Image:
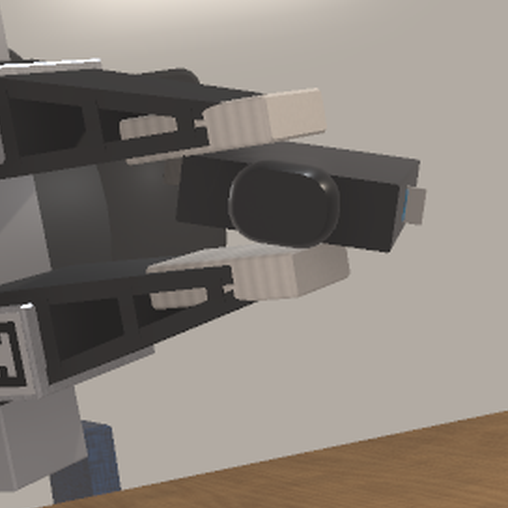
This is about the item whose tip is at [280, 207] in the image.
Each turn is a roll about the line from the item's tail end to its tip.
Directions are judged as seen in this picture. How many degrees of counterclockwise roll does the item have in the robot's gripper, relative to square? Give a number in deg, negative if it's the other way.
-16.9

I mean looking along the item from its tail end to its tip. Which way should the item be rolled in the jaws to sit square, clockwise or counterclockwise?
Clockwise

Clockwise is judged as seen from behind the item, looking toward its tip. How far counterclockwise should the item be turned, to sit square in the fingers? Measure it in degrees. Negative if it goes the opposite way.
-16.9

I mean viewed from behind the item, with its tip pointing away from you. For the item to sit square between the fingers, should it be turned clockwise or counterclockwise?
Clockwise

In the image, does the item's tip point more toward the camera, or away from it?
Toward
